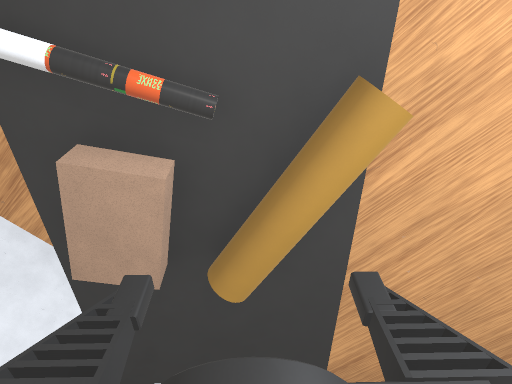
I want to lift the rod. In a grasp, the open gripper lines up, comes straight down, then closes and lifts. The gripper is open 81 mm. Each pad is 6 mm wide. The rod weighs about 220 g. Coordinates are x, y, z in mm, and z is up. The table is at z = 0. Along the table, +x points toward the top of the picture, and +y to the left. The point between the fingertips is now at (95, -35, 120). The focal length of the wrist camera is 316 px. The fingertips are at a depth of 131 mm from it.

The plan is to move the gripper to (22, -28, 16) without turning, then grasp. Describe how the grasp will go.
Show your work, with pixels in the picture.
Open fingertips: (193, 248) and (293, 246)
Their height above the table: 16 mm
Way in: clear.
The fingers overlap it by 25 mm from their tips.
Width at the pads: 53 mm
Once gripped, the pads press on it about 30° from head-on.
Weight: about 220 g
Center of mass: (293, 204), 53 mm horizontally from the middle of where it's gripped
That's more twist than the pads can resist.
Answer: It swings in the fingers, since they grip too far from its center of mass.
